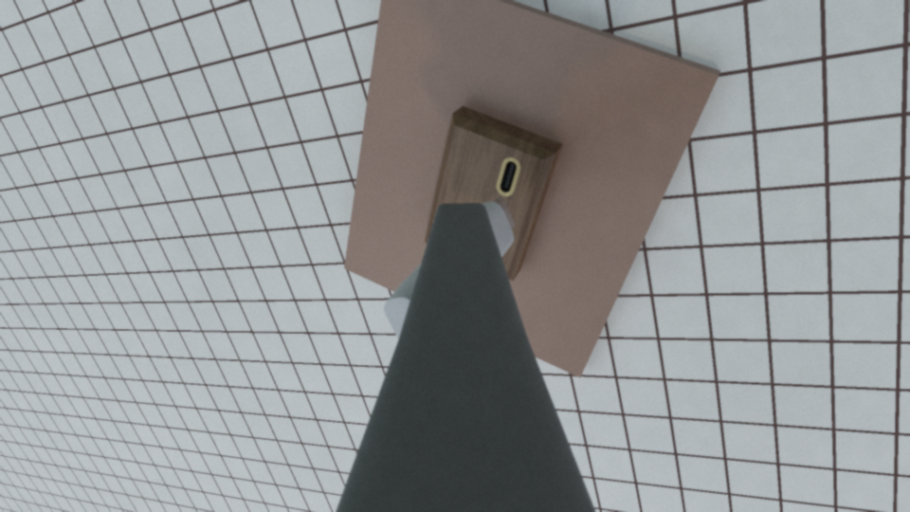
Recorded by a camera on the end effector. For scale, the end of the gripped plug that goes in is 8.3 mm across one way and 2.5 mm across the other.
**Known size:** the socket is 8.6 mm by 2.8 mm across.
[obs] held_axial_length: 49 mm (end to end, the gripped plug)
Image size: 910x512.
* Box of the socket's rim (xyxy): [500, 161, 516, 192]
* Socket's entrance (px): (508, 177)
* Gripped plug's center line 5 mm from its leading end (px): (497, 220)
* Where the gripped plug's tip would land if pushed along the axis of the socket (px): (517, 198)
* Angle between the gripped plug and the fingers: 24°
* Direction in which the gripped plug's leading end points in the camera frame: [0.41, -0.47, 0.78]
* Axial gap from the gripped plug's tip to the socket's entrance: 8.5 mm
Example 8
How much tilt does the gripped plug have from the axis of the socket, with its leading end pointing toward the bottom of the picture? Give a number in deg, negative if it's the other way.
0
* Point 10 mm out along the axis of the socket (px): (493, 192)
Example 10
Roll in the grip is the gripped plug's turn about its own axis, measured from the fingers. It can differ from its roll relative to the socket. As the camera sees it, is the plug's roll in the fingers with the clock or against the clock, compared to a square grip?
against the clock
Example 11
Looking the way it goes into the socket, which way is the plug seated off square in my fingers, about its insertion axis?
Counterclockwise
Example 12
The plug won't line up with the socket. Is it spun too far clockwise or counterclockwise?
It's spun 39° too far counterclockwise.
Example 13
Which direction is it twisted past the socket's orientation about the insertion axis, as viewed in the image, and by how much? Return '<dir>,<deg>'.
counterclockwise,39
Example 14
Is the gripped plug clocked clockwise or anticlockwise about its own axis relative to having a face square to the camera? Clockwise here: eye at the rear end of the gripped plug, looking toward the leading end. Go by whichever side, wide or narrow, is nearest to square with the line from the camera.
Clockwise
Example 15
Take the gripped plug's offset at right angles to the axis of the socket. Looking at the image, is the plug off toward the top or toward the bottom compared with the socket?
It's off toward the bottom of the image.
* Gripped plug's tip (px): (505, 212)
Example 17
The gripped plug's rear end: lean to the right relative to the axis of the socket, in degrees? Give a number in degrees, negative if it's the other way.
-1
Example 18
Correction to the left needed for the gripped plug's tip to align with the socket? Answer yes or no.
Yes
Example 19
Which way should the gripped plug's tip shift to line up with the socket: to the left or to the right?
Left
